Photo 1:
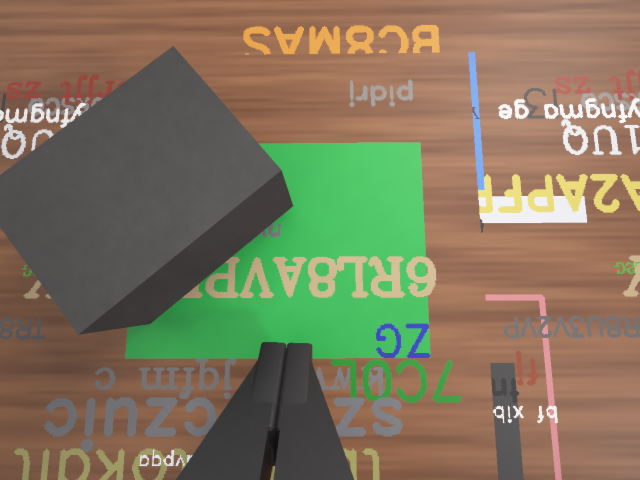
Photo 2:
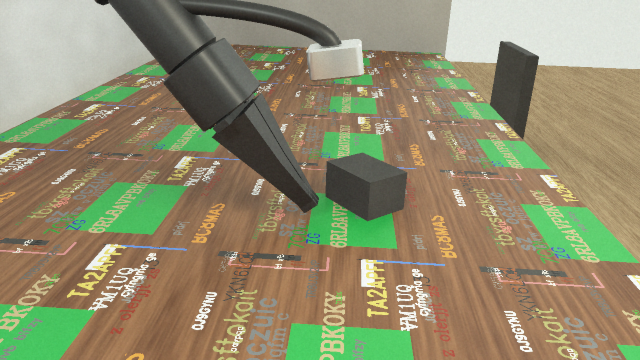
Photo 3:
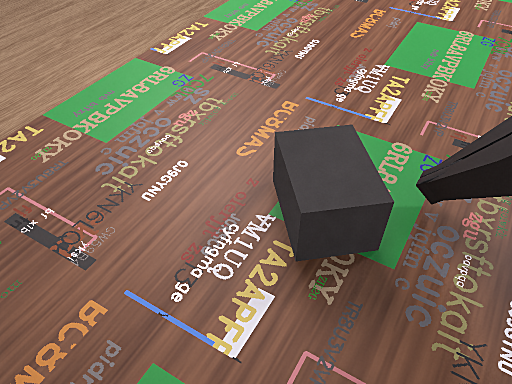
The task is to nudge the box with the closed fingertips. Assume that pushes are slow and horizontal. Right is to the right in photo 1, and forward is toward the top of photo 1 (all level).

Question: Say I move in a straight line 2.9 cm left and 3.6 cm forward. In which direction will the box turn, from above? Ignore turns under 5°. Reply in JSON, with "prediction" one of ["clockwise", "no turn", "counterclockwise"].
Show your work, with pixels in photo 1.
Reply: The push goes from [287, 360] to [194, 236].
In photo 1, it goes mostly up.
The center of mass is at [160, 200]. Projected to the push's height, it's at [169, 206].
The push's line passes through the center of mass.
Pushing up, through the center of mass, slides it with almost no turn.
Answer: {"prediction": "no turn"}
